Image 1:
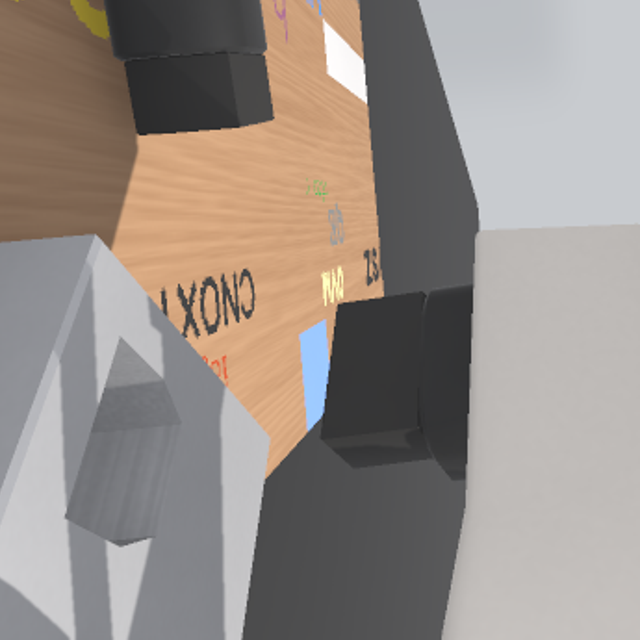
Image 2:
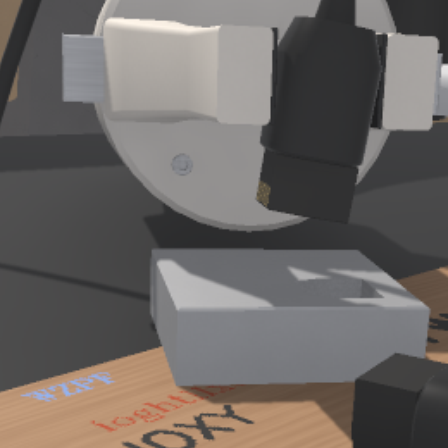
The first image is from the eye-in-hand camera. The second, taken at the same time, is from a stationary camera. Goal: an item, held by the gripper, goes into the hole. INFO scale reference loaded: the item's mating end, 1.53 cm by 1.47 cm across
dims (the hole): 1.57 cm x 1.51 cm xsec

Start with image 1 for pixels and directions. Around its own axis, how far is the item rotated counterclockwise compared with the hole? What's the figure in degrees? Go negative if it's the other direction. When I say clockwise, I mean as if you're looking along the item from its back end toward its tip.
-0.1

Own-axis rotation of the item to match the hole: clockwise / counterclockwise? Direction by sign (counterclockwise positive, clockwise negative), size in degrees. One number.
+0.1

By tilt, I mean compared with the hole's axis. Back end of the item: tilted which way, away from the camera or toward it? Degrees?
Toward the camera, 7.9°

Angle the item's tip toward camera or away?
toward

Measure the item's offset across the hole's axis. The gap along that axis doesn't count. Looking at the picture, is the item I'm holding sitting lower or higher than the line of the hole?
higher

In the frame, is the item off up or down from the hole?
up

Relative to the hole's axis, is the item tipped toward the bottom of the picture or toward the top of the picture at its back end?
up

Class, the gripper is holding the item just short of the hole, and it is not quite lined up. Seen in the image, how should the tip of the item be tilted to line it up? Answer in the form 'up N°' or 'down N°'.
up 1.6°

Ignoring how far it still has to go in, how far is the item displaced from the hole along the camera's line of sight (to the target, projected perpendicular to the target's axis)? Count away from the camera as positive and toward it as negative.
+13.3 mm

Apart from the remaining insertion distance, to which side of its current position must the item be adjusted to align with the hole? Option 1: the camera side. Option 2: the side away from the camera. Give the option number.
1

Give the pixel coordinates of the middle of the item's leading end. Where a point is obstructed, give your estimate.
(353, 395)

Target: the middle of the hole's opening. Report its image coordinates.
(135, 450)

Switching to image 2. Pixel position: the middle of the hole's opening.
(337, 287)

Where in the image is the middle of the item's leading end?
(299, 211)

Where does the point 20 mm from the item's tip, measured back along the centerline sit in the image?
(320, 101)

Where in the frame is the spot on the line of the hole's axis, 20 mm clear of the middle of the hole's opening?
(344, 188)

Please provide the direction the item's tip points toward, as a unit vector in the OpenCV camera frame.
[-0.18, 0.94, 0.28]

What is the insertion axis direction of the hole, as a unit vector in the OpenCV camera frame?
[-0.06, 0.94, 0.34]

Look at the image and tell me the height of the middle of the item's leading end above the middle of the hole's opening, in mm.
16.9

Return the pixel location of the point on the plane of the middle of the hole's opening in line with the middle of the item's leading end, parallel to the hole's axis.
(294, 299)

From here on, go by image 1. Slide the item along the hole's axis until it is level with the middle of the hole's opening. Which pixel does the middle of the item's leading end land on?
(200, 410)
